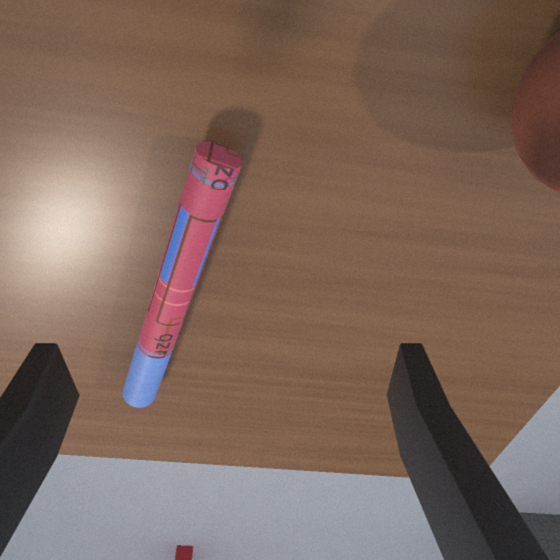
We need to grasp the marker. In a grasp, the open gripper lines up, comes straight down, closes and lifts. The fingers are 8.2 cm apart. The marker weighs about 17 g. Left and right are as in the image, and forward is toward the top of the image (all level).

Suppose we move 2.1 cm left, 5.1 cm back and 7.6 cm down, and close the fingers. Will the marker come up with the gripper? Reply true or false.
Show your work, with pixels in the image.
Open fingertips: [109, 308] and [294, 308]
Their height above the table: 0.2 cm
Way in: clear.
The fingers overlap it by 1.4 cm from their tips.
Width at the pads: 2.0 cm
Once gripped, the pads press on it head-on.
Weight: about 17 g
Center of mass: [170, 300], 1.2 cm horizontally from the middle of where it's gripped
The pads can hold that.
Answer: true
